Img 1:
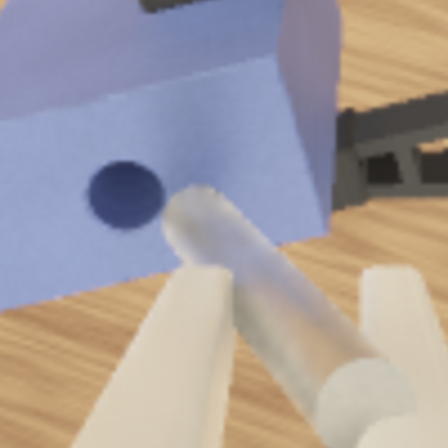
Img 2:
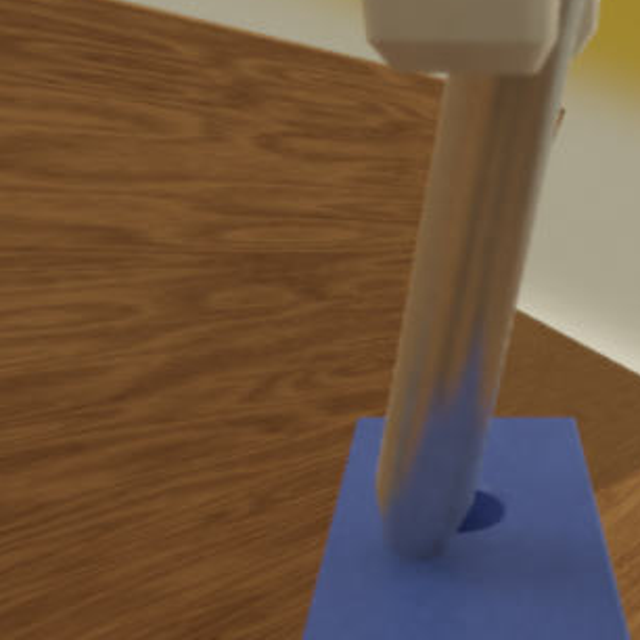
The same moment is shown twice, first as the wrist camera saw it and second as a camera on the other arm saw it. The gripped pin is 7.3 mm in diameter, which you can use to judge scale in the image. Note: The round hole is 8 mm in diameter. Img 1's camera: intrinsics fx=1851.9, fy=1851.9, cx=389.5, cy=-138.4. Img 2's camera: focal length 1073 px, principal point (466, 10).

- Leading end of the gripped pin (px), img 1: (189, 212)
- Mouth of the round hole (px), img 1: (125, 197)
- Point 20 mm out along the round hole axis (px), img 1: (96, 292)
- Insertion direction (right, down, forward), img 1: [0.00, -0.28, 0.96]
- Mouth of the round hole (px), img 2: (455, 505)
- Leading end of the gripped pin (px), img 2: (415, 531)
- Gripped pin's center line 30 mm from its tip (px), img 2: (486, 180)
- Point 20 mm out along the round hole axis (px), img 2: (455, 255)
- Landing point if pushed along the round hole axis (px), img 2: (415, 546)
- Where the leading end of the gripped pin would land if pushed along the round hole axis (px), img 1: (190, 207)

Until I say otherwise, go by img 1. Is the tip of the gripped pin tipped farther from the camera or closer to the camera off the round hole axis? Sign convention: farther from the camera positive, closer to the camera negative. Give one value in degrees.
18.6

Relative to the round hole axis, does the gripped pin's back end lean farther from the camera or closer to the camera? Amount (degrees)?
Closer, 18.6°

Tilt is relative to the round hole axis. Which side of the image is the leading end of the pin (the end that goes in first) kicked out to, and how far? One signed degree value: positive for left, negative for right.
12.0°

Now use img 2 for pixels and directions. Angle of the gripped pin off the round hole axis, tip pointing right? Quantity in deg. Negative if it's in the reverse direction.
-9.1
